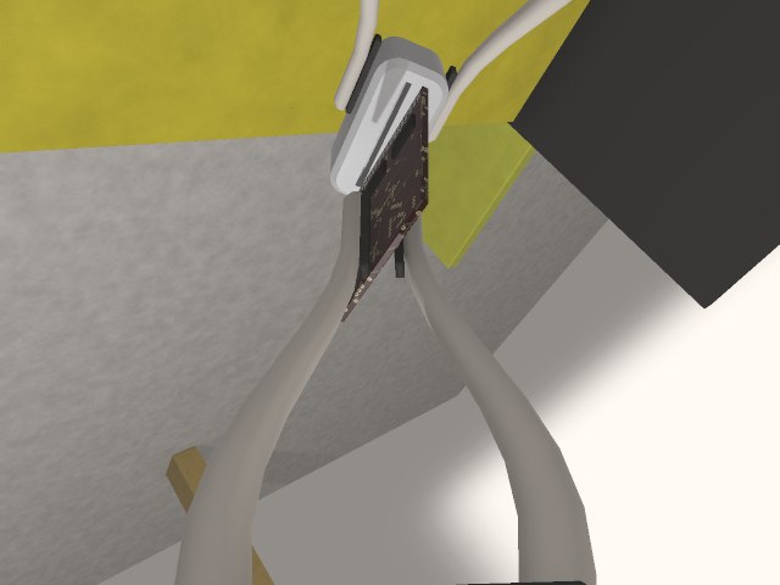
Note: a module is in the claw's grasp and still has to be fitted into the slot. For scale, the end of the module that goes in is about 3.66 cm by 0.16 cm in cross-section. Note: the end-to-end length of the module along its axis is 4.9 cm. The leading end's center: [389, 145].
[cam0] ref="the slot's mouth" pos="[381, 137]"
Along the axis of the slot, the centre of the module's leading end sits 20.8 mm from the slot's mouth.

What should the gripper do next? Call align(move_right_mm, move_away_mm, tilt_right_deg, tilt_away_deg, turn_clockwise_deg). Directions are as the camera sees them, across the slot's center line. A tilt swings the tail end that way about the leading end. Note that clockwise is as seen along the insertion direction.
align(-2.0, 9.8, 5, 2, -4)
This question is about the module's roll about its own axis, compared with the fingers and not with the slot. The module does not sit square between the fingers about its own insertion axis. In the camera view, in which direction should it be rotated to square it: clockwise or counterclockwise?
Counterclockwise
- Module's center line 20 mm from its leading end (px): [385, 188]
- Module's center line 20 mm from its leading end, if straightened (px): [393, 190]
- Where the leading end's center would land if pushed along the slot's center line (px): [386, 106]
